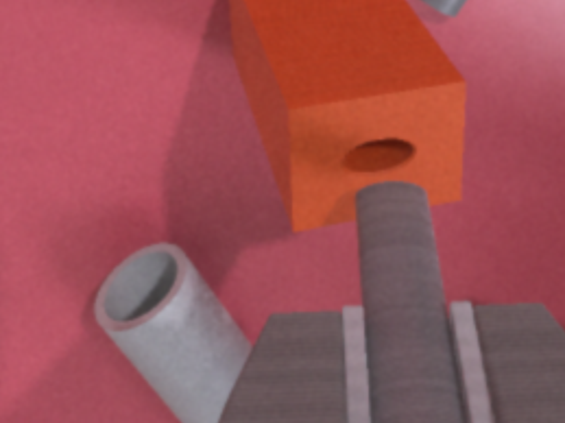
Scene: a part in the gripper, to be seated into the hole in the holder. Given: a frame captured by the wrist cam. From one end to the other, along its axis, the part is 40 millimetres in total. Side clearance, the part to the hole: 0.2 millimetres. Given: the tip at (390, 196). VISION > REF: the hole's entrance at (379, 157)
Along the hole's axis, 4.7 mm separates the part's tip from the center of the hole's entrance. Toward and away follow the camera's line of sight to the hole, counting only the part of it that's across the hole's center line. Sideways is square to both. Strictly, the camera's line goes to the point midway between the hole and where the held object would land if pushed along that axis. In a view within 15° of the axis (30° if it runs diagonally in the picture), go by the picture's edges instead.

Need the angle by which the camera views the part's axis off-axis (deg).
38°

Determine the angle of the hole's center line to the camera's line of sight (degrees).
39°

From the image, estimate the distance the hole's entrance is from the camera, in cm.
12.1 cm

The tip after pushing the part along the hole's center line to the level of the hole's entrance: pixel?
(378, 172)

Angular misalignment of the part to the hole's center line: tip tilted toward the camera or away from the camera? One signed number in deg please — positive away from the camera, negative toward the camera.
5

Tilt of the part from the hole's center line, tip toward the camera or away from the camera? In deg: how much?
Away, 5°

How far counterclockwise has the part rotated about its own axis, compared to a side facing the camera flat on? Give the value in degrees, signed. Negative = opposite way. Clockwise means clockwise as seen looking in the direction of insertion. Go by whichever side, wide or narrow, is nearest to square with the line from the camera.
-6

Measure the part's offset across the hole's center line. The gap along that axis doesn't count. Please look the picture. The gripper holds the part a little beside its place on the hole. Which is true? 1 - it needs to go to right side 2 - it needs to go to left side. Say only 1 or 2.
1

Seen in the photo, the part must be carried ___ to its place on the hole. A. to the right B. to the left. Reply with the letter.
A

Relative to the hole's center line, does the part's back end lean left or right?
Left

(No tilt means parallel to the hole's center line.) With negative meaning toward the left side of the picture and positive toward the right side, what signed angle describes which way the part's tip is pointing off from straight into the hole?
+12°

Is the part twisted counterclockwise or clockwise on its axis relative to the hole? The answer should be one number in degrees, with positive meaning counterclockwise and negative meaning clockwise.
0

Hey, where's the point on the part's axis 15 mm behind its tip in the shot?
(402, 289)

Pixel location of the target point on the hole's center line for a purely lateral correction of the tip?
(391, 181)

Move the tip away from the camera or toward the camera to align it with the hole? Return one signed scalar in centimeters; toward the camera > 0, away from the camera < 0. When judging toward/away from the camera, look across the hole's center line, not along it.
0.19

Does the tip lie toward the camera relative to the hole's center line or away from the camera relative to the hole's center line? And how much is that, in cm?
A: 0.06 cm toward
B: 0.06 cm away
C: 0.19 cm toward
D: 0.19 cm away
D
